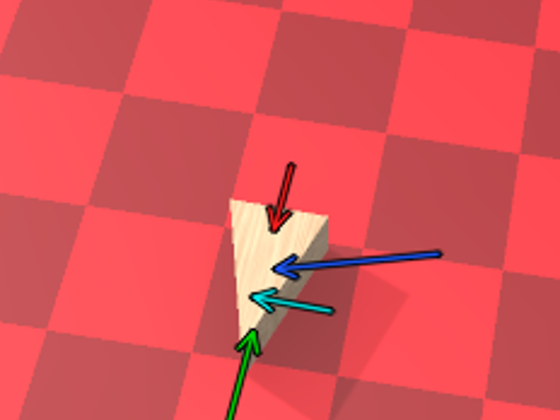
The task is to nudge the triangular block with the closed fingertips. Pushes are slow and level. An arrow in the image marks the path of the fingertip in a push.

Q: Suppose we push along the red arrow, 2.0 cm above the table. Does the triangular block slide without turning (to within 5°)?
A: Yes
